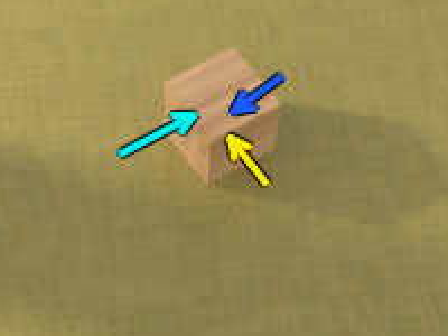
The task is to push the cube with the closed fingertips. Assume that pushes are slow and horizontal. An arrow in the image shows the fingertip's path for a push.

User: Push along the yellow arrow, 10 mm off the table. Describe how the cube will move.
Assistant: It slides along with almost no turn.
